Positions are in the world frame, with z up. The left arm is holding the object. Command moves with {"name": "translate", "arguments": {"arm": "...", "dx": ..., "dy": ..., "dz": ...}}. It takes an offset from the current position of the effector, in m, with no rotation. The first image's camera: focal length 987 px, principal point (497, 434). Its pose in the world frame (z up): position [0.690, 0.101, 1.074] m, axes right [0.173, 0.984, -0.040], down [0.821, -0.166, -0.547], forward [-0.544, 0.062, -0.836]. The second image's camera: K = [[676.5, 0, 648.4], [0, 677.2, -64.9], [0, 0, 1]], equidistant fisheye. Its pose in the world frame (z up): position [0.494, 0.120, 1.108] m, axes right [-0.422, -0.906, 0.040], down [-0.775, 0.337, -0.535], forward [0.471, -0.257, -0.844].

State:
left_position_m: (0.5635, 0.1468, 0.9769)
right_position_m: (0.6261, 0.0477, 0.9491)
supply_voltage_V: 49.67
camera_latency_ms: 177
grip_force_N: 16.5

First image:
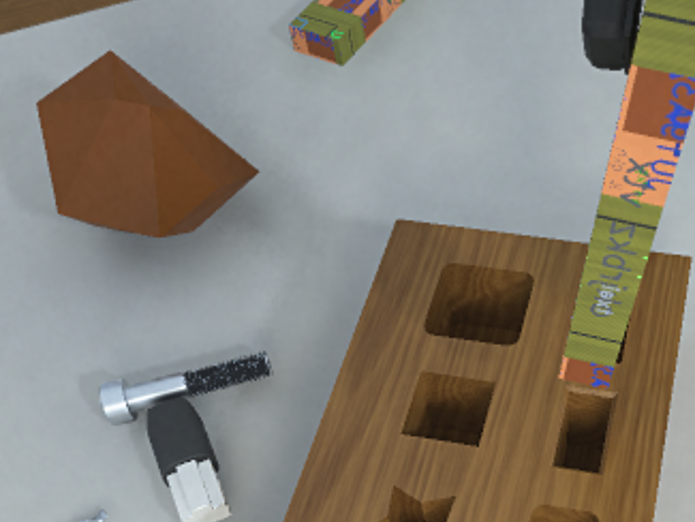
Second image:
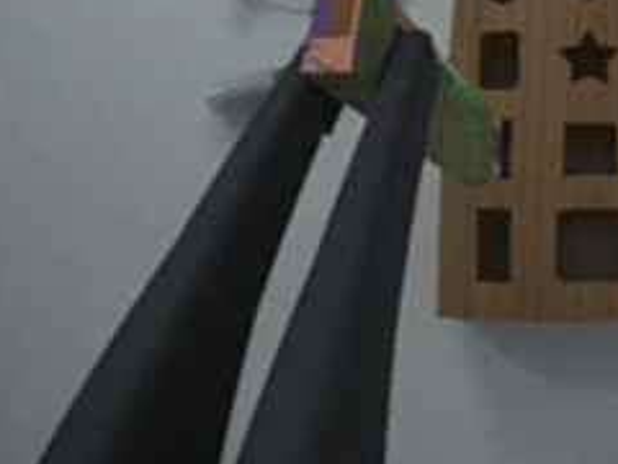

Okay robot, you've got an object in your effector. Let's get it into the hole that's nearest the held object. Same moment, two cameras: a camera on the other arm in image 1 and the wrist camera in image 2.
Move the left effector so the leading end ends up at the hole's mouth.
{"name": "translate", "arguments": {"arm": "left", "dx": 0.0064, "dy": -0.0024, "dz": -0.0236}}
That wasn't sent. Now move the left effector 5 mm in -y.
{"name": "translate", "arguments": {"arm": "left", "dx": 0.0000, "dy": -0.0050, "dz": 0.0000}}
